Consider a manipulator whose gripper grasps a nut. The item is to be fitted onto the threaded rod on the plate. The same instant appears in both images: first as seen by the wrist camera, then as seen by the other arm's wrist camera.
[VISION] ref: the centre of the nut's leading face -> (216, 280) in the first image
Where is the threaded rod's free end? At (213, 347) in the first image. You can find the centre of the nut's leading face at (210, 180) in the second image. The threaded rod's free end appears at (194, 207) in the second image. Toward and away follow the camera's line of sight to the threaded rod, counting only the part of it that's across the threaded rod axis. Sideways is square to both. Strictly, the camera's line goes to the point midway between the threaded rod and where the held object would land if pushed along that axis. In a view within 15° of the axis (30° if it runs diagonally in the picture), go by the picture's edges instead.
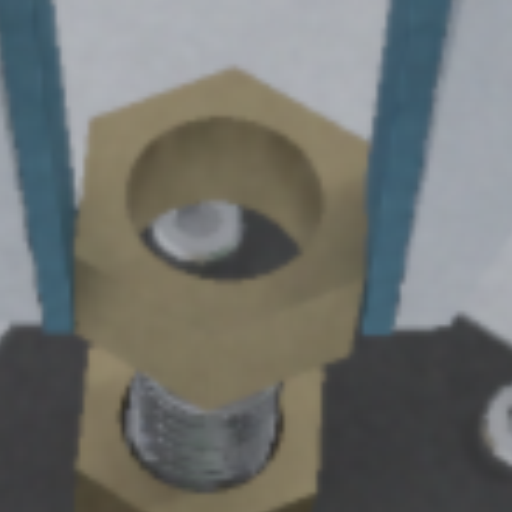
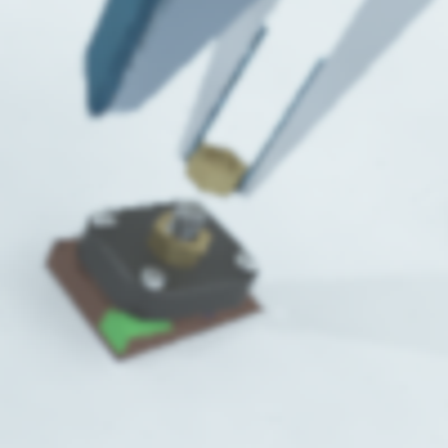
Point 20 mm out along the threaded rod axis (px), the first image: (251, 119)
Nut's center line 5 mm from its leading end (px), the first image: (222, 220)
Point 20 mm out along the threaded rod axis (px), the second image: (224, 145)
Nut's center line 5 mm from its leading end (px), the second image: (218, 165)
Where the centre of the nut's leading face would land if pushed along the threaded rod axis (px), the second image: (197, 206)
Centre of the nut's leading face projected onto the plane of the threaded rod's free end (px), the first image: (202, 367)
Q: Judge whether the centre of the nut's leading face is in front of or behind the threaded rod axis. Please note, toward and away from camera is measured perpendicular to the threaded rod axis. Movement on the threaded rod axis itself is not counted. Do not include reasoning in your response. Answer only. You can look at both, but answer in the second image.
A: Behind
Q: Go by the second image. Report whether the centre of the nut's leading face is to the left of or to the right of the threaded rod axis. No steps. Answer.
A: Right
